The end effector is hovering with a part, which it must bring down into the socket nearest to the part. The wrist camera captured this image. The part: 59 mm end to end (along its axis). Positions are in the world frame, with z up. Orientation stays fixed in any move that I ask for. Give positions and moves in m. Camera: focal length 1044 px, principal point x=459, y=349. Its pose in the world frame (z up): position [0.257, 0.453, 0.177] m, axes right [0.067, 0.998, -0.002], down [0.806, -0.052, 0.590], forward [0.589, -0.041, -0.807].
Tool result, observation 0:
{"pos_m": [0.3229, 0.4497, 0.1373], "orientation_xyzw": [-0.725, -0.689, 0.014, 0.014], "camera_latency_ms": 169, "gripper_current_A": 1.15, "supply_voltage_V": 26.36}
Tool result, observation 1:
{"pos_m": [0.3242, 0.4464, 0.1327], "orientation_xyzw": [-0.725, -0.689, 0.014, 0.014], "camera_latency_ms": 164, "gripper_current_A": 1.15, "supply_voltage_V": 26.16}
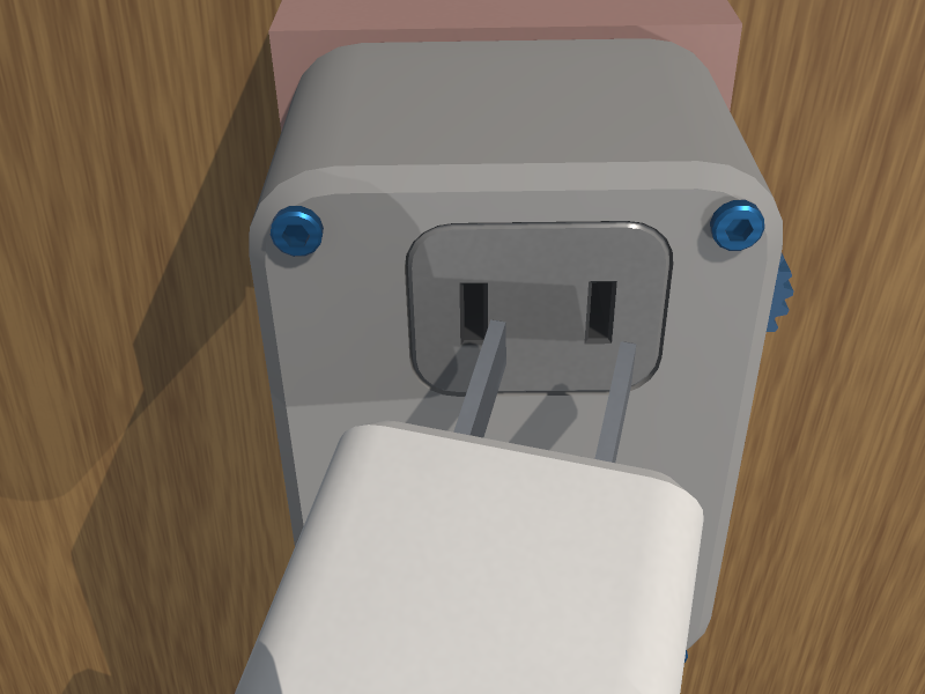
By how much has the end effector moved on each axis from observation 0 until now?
[0.0013, -0.0033, -0.0046]
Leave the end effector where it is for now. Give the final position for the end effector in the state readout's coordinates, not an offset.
[0.3242, 0.4464, 0.1327]
